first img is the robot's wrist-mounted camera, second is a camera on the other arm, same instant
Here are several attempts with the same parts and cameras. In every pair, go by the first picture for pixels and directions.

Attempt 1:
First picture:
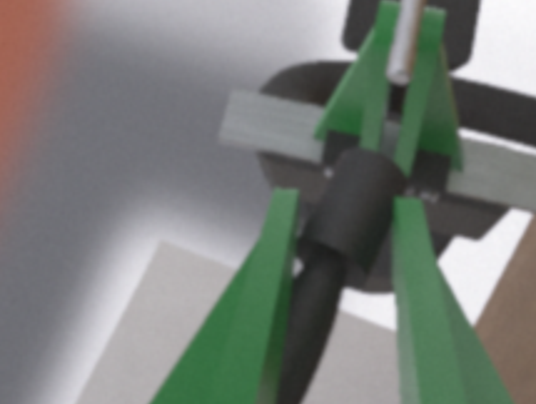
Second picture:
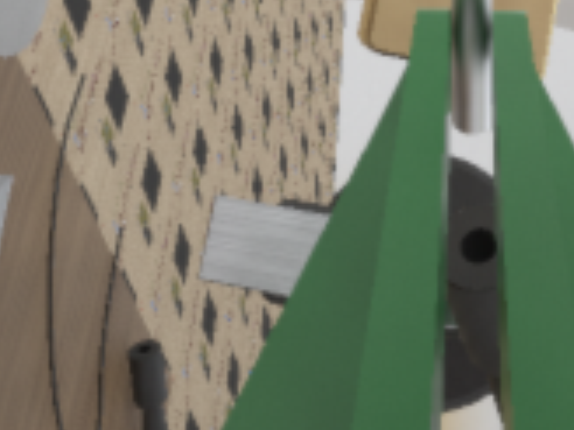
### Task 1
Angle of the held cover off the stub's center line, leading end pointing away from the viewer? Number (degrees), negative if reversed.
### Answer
11

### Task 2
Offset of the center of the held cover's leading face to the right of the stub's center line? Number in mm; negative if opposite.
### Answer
-1

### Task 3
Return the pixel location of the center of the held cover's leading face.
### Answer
(374, 171)

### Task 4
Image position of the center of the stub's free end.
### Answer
(398, 78)

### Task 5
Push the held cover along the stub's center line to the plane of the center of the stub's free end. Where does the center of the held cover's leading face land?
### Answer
(393, 77)

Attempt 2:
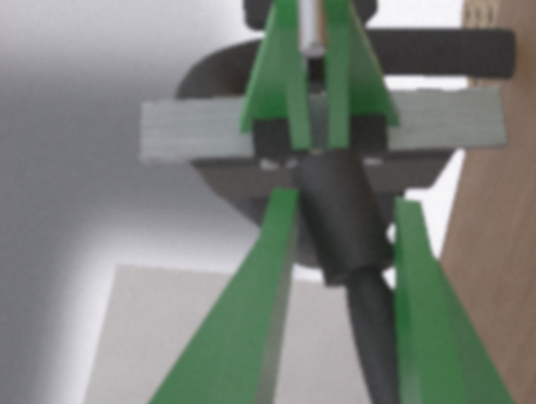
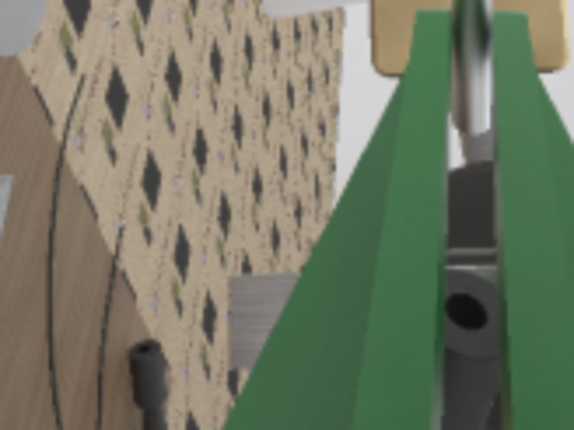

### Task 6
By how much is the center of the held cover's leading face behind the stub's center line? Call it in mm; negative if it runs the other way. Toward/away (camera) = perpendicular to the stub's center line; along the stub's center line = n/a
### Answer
18

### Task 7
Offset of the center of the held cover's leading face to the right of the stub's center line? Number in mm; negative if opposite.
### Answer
1

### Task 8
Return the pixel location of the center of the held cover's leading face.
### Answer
(323, 163)

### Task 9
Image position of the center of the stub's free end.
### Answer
(314, 51)

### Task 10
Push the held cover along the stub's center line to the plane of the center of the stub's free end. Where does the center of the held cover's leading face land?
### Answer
(319, 90)

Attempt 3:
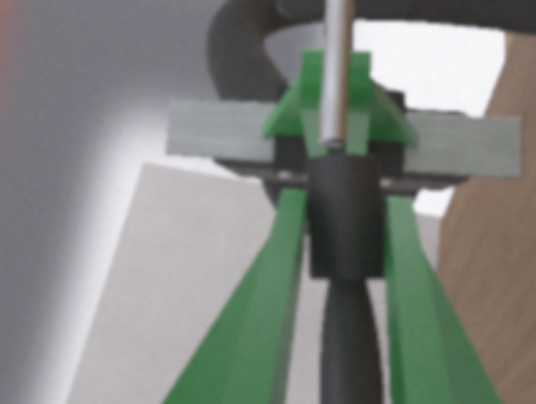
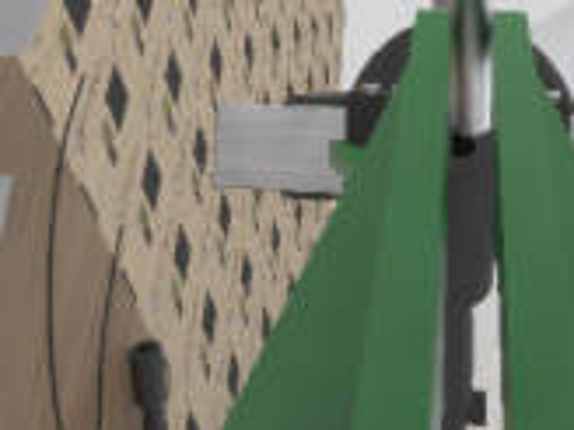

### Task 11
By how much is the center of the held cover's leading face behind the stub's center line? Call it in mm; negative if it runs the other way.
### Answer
1

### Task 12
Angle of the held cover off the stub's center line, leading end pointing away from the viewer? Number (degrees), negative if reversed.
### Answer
-4

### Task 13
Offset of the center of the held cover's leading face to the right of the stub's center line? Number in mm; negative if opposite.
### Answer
2

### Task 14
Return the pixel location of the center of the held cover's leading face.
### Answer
(342, 159)

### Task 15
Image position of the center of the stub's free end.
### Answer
(332, 144)

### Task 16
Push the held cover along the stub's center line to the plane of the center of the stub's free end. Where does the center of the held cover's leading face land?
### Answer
(343, 146)
